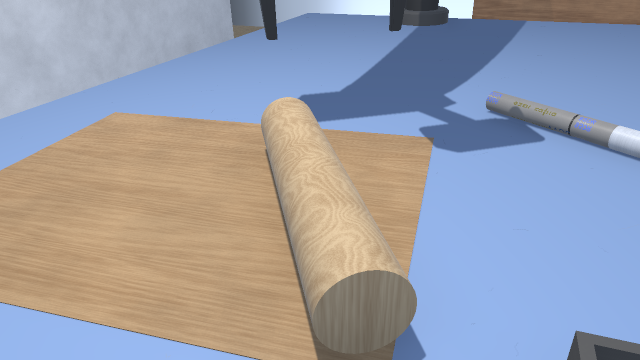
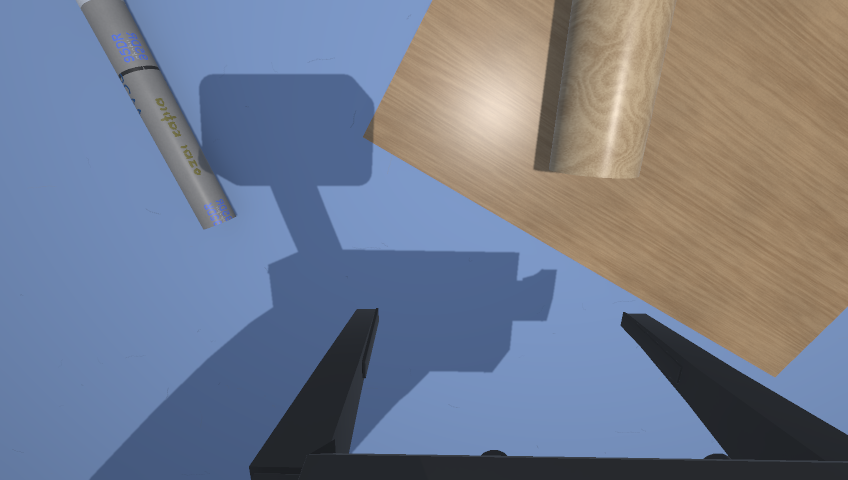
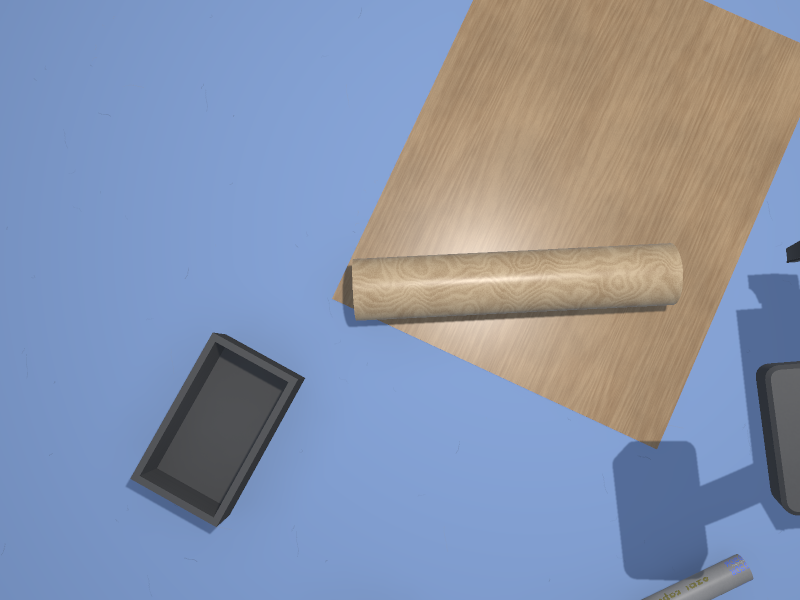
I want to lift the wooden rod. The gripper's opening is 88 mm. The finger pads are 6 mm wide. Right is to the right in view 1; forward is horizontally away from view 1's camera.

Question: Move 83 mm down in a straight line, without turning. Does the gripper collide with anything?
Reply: Yes
